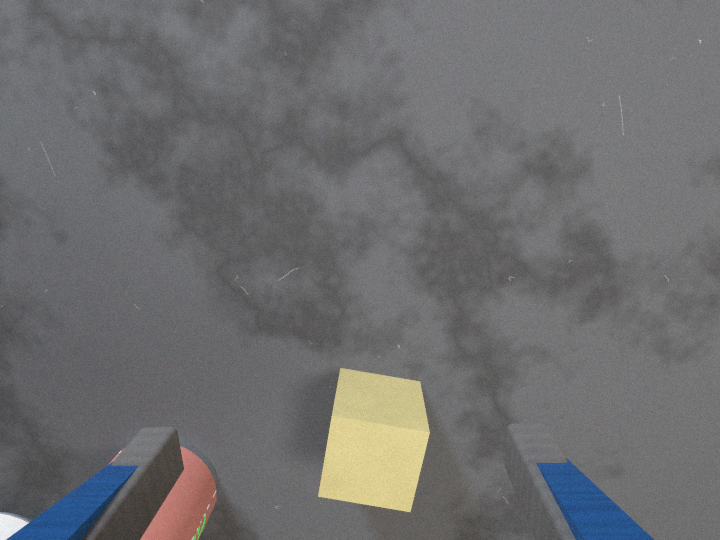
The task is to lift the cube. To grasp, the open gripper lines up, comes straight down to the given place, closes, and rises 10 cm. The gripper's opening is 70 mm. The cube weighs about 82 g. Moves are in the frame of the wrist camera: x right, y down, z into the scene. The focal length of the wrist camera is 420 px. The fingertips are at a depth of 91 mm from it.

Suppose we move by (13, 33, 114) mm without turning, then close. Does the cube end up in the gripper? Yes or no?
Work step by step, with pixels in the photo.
Open fingertips: (305, 417) and (449, 415)
Their height above the table: 31 mm
Way in: clear.
The fingers overlap it by 14 mm from their tips.
Width at the pads: 46 mm
Once gripped, the pads press on it about 5° from head-on.
Weight: about 82 g
Center of mass: (372, 434), 18 mm horizontally from the middle of where it's gripped
The pads can hold that.
Answer: Yes

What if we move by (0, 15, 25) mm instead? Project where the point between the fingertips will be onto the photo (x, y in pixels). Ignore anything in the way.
(344, 462)

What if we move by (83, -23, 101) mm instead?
(532, 303)
